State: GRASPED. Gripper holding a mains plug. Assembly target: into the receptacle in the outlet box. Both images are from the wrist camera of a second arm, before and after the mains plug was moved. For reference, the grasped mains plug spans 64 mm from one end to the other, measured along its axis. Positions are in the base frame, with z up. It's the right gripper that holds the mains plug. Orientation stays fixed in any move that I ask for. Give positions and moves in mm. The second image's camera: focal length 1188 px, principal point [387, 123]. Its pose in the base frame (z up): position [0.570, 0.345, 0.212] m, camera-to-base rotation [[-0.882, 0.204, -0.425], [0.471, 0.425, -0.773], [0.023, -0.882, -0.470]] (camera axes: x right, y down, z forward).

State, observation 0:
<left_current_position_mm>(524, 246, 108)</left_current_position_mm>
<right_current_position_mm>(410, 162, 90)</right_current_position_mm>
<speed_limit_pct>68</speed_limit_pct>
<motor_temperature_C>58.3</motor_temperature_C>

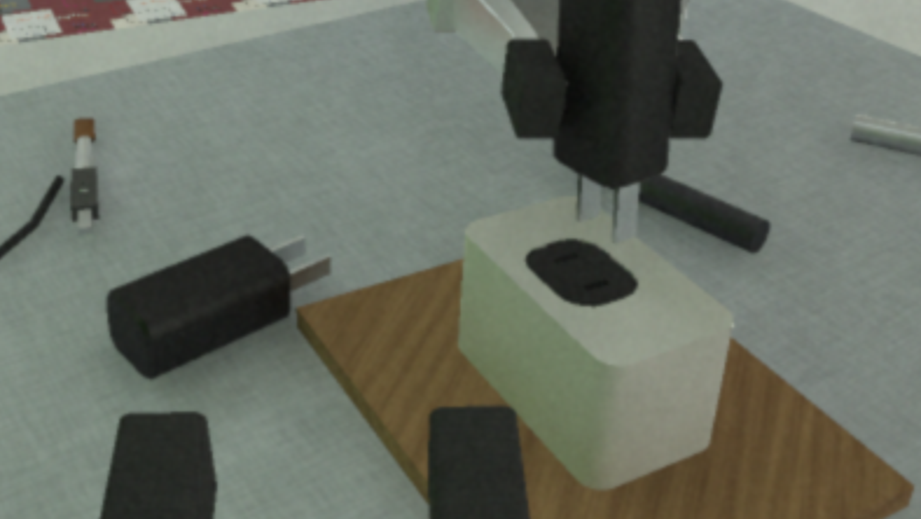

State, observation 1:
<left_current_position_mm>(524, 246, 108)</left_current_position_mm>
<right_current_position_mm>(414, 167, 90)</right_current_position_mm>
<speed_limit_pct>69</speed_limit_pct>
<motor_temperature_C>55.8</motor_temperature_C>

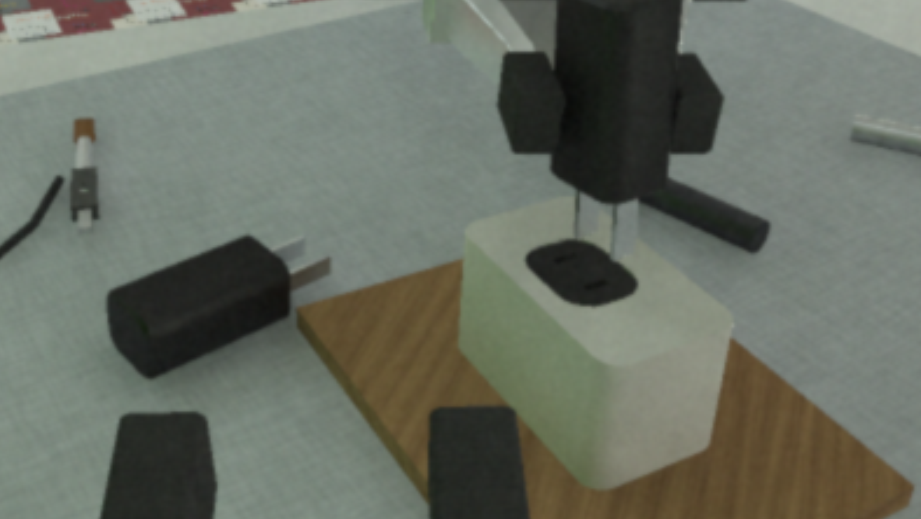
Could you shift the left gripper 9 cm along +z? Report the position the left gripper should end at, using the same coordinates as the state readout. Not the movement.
(524, 246, 198)
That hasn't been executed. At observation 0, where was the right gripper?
(410, 162, 90)
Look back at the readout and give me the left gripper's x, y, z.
(524, 246, 108)
